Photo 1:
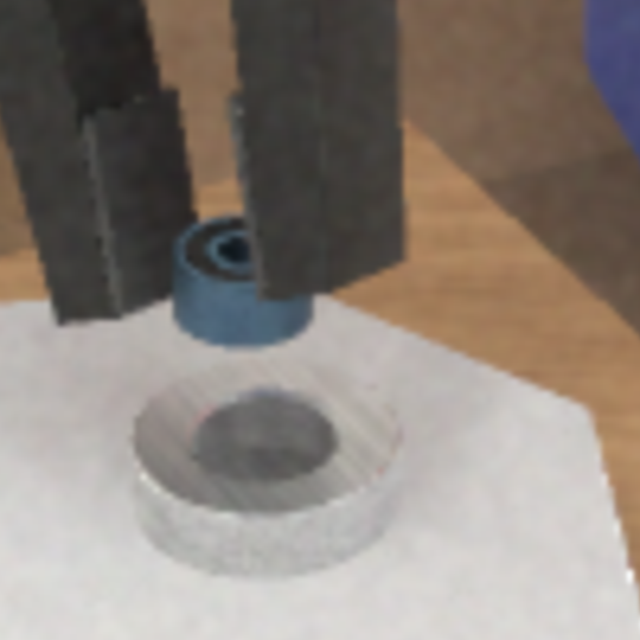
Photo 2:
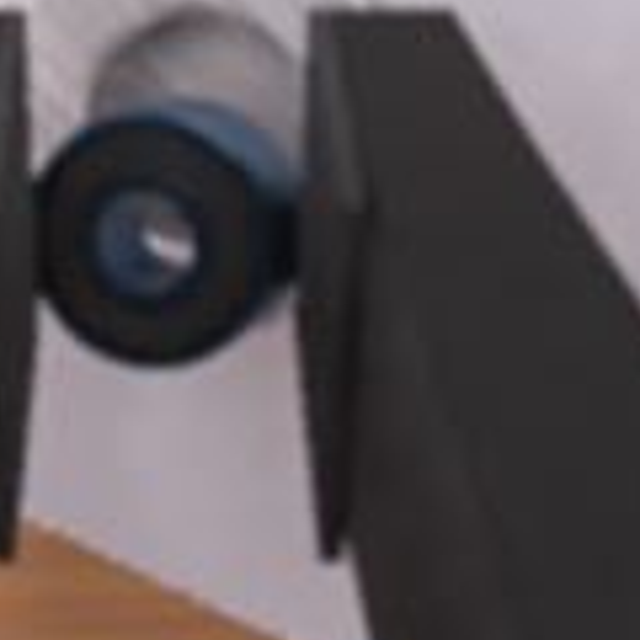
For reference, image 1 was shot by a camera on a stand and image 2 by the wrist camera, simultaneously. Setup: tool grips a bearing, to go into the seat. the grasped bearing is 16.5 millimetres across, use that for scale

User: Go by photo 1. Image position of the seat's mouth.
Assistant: [263, 435]
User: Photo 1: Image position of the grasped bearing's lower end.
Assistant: [242, 310]
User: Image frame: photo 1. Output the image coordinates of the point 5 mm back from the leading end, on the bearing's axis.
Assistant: [243, 273]
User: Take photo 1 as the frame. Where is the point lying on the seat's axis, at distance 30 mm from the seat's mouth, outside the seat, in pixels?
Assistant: [256, 222]
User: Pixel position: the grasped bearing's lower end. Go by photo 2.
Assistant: [187, 221]
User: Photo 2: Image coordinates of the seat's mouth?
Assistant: [189, 131]
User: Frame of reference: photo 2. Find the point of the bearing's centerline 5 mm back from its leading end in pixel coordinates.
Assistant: [162, 234]
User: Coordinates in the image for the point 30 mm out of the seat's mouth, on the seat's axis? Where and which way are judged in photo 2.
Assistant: [43, 161]
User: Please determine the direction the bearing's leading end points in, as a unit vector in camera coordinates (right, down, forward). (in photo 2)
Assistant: [0.33, -0.17, 0.93]
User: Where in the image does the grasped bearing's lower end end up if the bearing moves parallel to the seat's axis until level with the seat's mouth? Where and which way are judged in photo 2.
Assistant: [240, 202]
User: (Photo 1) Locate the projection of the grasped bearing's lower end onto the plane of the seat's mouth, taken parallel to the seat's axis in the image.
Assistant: [246, 405]
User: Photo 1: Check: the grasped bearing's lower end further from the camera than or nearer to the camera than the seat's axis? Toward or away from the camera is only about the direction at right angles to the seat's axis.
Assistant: Further
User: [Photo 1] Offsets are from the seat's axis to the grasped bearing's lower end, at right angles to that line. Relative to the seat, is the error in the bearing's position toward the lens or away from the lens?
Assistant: Away from the lens
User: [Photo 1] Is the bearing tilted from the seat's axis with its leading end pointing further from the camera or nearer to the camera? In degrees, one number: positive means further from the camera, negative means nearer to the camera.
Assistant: -3
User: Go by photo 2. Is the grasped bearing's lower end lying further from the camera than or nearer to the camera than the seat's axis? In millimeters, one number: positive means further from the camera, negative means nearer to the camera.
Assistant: -2.3
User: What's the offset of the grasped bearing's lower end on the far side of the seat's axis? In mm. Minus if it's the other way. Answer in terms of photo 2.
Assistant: -2.3
